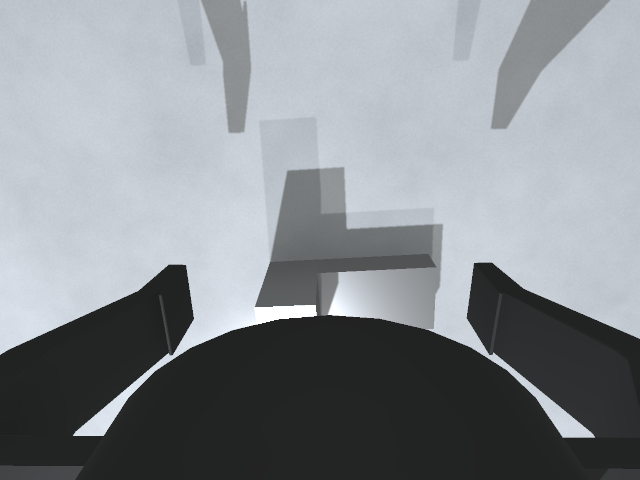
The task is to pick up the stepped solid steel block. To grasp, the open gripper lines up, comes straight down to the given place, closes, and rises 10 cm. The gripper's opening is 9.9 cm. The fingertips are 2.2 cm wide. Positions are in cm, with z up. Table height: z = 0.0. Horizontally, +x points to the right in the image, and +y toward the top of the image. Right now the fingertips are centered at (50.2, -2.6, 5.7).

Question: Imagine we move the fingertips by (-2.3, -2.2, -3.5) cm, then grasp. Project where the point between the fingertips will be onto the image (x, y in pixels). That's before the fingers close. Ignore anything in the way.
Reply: (277, 297)

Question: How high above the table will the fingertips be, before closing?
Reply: 2.2 cm

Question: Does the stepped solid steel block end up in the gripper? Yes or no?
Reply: Yes

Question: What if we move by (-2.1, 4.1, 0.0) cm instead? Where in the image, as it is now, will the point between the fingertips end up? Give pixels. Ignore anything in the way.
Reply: (263, 175)

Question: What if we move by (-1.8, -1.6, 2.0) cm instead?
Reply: (271, 365)

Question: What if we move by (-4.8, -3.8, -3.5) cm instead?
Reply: (226, 327)
